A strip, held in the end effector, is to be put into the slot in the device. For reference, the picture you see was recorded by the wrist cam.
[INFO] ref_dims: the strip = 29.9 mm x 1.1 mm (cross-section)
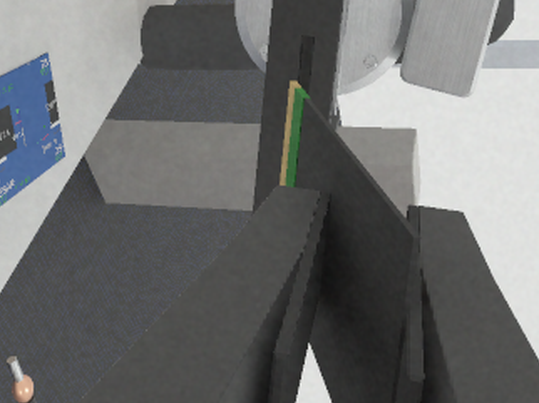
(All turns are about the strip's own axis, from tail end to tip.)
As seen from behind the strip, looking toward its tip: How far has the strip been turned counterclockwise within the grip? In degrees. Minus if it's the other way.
0
